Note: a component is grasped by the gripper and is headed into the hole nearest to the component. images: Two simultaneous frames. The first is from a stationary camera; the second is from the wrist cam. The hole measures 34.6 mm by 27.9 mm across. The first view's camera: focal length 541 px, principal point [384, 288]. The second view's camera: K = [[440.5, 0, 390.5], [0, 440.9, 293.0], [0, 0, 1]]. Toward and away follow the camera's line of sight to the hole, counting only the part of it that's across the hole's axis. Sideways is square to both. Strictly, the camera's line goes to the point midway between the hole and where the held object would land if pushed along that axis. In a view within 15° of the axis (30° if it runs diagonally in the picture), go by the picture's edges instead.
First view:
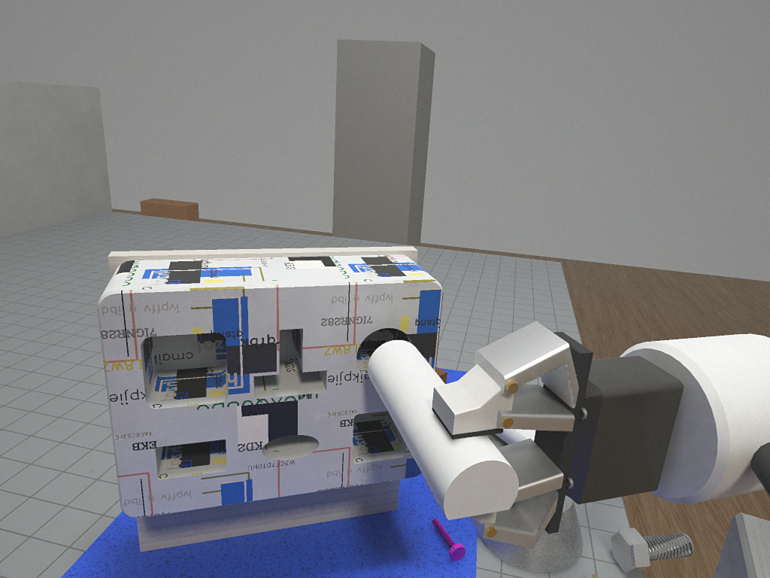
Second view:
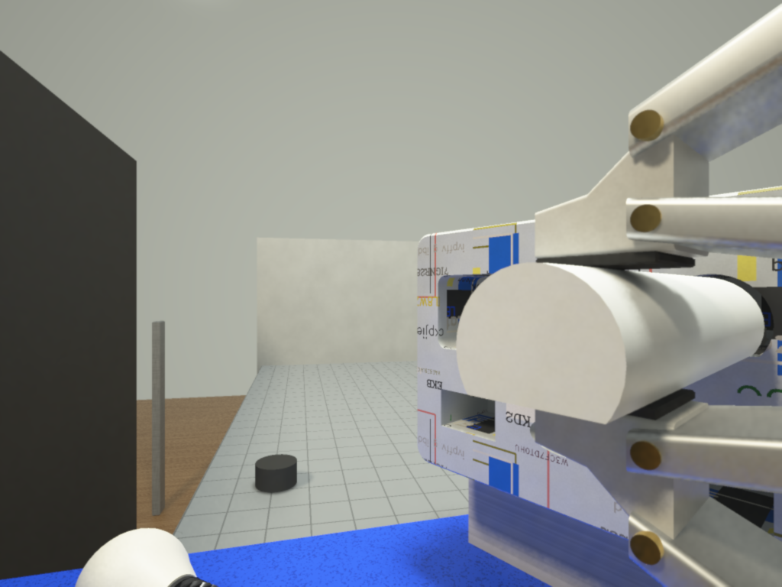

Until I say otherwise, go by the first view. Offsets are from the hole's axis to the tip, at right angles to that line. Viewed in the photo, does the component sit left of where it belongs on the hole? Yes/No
No

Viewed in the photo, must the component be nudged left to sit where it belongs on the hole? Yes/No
Yes
